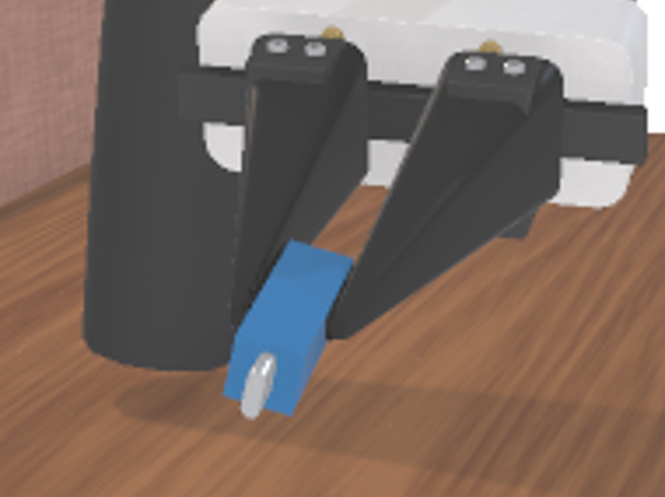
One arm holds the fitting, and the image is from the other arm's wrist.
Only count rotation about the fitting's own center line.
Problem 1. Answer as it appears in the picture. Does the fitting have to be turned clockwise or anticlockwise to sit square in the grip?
anticlockwise
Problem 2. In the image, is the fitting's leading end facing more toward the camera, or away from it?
toward
